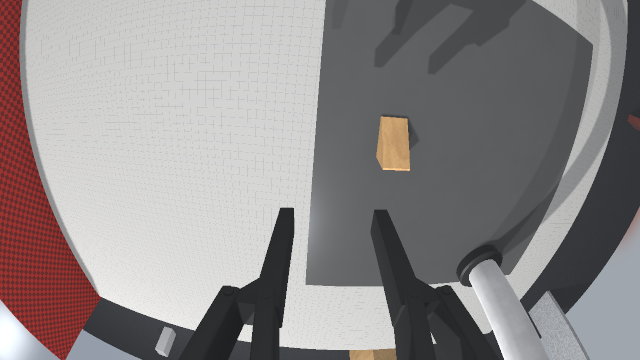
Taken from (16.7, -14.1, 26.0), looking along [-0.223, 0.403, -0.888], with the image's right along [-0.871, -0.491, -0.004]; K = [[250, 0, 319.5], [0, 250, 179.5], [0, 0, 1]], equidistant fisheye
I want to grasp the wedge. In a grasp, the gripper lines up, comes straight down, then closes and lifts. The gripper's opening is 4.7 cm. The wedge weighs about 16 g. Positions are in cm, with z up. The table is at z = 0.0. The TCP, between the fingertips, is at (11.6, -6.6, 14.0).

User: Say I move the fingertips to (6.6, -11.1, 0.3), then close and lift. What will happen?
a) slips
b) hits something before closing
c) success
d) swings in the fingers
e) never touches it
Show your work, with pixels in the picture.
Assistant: Open fingertips: (367, 131) and (408, 134)
Their height above the table: 0.3 cm
Way in: clear.
The fingers overlap it by 1.8 cm from their tips.
Width at the pads: 2.9 cm
Once gripped, the pads press on it head-on.
Weight: about 16 g
Center of mass: (393, 147), 1.2 cm horizontally from the middle of where it's gripped
The pads can hold that.
Answer: c
